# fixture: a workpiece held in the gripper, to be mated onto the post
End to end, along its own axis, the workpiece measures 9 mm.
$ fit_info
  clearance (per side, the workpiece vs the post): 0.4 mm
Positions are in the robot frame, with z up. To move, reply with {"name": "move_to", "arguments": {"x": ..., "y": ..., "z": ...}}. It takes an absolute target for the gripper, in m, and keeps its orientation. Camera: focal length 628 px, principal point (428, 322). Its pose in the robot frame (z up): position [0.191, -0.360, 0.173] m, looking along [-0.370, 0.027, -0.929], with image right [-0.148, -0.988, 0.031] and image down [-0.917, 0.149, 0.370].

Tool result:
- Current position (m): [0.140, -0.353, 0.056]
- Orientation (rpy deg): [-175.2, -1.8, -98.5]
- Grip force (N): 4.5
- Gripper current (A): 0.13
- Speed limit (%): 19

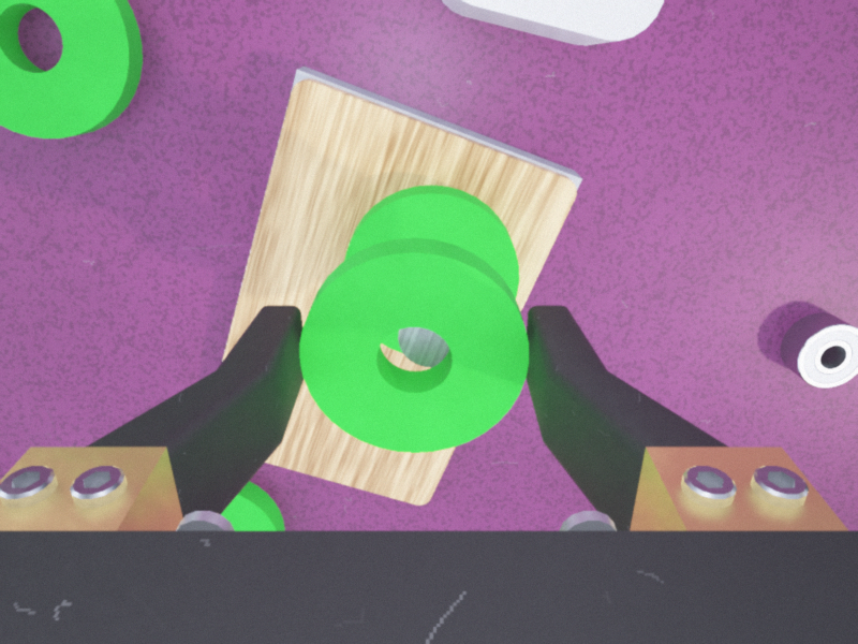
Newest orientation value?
[-175.2, -1.8, -98.5]

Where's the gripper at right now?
[0.140, -0.353, 0.056]

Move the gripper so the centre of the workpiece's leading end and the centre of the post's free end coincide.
{"name": "move_to", "arguments": {"x": 0.140, "y": -0.356, "z": 0.055}}

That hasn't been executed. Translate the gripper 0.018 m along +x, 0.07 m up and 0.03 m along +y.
{"name": "move_to", "arguments": {"x": 0.158, "y": -0.323, "z": 0.126}}
